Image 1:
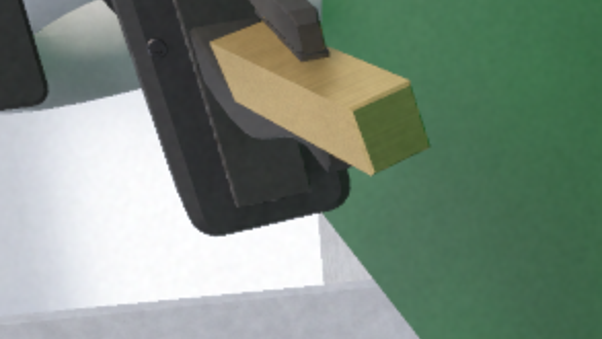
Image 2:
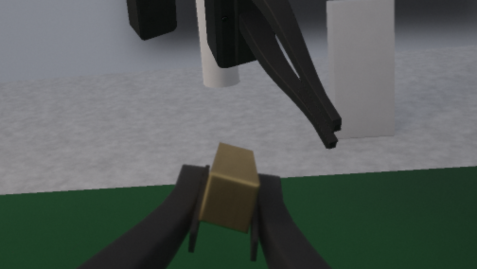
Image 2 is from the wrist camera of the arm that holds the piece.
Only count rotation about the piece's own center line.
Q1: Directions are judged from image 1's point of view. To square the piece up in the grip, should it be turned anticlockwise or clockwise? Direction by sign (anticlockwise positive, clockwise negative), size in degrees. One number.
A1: -8
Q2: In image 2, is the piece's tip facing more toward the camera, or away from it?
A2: Away
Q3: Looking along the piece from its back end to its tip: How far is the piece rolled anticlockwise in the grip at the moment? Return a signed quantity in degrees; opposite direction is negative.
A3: -8
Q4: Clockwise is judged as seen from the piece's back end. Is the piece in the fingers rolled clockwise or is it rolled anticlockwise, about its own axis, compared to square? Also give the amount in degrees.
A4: Clockwise, 8 degrees
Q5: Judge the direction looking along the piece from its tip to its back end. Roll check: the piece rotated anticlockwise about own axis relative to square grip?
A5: Yes
